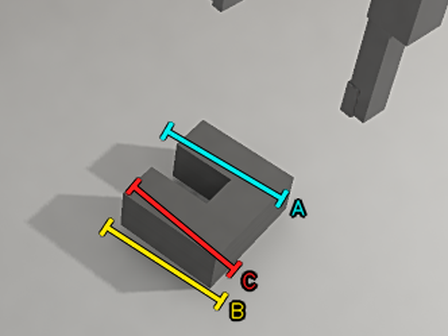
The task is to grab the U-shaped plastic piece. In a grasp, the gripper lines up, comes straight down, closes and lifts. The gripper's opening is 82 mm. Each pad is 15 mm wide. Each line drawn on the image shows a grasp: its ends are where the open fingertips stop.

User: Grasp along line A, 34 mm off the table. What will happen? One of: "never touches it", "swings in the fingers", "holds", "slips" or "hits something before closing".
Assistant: never touches it
